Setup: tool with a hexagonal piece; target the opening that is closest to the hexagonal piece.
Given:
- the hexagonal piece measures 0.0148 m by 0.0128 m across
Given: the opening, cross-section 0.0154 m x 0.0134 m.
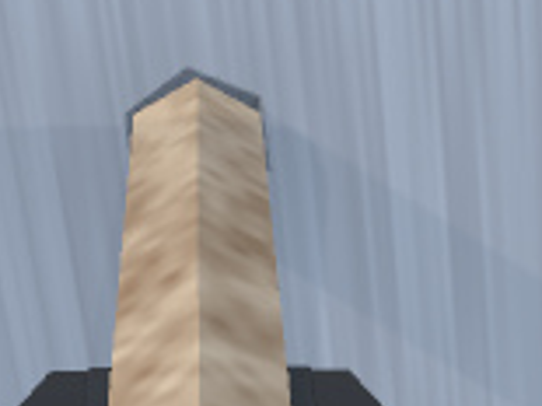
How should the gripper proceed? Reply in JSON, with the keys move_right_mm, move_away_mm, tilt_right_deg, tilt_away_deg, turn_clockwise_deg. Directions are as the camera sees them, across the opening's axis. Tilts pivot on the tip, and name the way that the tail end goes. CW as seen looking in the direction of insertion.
{"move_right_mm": 0.0, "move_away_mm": 0.1, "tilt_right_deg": 0, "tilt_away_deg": 0, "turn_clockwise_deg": -7}
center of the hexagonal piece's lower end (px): [197, 148]
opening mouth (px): [197, 143]
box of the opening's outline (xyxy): [129, 75, 265, 209]
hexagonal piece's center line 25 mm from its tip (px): [198, 245]
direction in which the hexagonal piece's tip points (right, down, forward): [0.02, -0.46, 0.89]
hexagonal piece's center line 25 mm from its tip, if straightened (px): [198, 245]
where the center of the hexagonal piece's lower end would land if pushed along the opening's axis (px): [197, 142]
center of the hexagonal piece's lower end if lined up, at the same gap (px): [197, 148]
